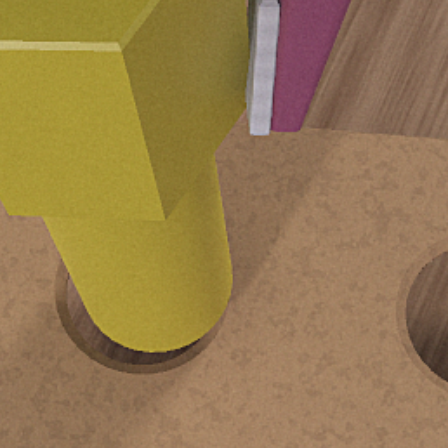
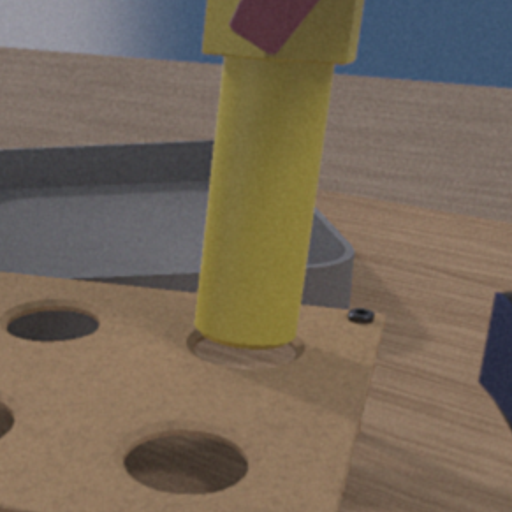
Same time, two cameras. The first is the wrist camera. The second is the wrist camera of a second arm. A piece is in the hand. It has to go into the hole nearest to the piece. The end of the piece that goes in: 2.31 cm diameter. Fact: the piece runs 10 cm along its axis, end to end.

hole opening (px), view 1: [142, 288]
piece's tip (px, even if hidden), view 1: [157, 283]
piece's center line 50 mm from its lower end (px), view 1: [114, 143]
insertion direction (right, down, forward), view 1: [0.00, 0.29, 0.96]
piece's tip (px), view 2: [244, 335]
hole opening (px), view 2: [244, 343]
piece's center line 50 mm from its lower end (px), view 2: [271, 115]
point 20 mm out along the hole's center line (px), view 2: [248, 263]
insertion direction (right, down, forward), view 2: [0.04, 0.91, 0.40]
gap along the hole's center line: 3.0 mm
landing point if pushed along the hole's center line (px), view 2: [243, 347]
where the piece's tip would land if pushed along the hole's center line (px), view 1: [157, 288]
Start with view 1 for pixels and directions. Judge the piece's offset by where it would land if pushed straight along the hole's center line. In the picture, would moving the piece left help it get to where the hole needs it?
Yes
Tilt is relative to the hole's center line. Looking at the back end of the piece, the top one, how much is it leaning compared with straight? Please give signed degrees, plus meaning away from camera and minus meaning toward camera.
+3°
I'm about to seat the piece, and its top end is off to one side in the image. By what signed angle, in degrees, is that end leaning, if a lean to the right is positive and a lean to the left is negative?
-7°
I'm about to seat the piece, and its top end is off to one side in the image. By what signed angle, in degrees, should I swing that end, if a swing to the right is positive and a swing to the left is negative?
7°
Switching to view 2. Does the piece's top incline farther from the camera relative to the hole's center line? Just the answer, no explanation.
yes
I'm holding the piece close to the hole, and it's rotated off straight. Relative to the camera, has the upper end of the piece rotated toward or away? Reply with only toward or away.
away
